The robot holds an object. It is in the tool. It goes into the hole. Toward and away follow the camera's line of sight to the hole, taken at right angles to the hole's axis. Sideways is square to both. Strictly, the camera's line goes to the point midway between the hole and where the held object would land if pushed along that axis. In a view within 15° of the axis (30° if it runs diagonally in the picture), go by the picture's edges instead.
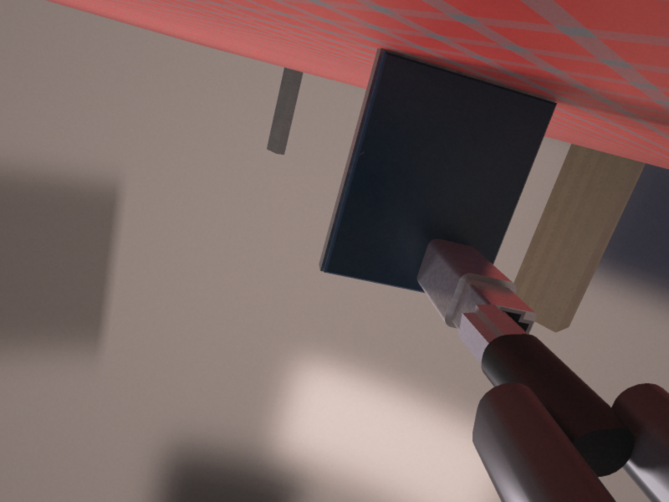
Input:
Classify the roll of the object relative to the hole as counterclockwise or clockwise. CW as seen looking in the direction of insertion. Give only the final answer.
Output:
counterclockwise

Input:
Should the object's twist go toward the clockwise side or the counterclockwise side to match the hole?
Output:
clockwise
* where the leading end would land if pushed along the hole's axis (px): (476, 317)

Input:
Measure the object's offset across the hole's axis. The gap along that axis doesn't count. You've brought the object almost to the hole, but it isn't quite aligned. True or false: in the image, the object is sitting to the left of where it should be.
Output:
True

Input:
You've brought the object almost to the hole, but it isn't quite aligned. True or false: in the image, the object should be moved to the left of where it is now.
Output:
False

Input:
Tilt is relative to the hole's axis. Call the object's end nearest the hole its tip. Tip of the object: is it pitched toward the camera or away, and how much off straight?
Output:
Toward, 3°

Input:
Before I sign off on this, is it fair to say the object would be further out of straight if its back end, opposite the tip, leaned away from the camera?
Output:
Yes
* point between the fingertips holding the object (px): (568, 417)
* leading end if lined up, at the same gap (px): (508, 336)
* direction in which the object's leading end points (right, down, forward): [-0.17, -0.35, 0.92]

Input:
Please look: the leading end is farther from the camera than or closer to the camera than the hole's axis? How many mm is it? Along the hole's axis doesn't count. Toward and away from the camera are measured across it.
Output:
8.7 mm closer

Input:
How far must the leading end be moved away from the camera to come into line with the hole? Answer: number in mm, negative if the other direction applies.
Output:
8.7
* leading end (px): (480, 323)
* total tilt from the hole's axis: 4°
